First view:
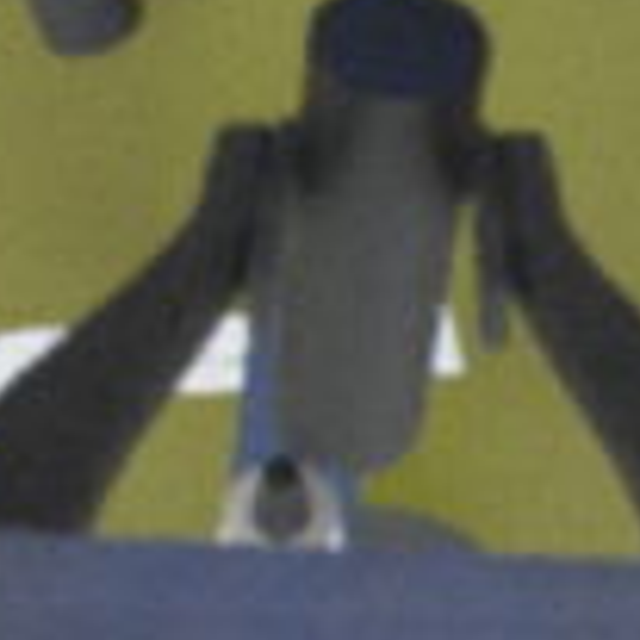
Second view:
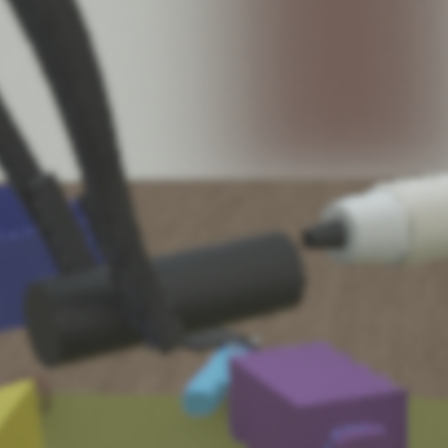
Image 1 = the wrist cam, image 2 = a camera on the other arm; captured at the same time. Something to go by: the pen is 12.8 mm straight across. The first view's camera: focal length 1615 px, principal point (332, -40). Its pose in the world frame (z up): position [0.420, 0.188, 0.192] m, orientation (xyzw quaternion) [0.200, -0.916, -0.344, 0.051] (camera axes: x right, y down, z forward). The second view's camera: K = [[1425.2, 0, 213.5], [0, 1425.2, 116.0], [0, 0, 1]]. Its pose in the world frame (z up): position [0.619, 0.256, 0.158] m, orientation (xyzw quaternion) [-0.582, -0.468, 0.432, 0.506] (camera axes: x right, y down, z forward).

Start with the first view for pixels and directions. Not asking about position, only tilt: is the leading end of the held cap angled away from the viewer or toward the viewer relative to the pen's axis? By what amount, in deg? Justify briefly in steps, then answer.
If it were straight, the held cap would be seen about 34° from end-on
It's seen about 37° from end-on
Its tail end leans 37 - 34 = 3° away from the viewer, so its leading end points toward the viewer
So: toward, 3 degrees
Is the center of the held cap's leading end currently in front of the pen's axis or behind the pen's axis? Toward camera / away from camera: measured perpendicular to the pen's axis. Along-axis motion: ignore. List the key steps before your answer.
The first view: leading end at (348, 412), pen at (282, 471)
The second view: leading end at (284, 269), pen at (306, 239)
Let g be the gap along the axis, d the offset away from the first view's camera, and s the offset to the right in the first view
s ≈ 6.3 mm
In the first view it looks 5.8 mm out along the axis: 0.53 g + 0.85 d - 0.03 s = 5.8
In the second view it looks 5.0 mm out along the axis: 0.82 g + 0.14 d + 0.56 s = 5.0
Solving: g = 0.7 mm, d = 6.6 mm
So: behind
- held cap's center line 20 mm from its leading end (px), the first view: (366, 278)
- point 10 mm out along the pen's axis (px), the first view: (283, 412)
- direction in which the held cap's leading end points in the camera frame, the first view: [-0.08, 0.79, 0.61]
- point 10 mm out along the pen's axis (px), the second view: (261, 246)
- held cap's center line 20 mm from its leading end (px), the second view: (191, 291)
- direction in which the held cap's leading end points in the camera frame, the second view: [0.86, -0.14, 0.49]
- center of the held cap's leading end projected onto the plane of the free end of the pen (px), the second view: (287, 269)
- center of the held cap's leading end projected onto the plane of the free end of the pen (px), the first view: (347, 415)
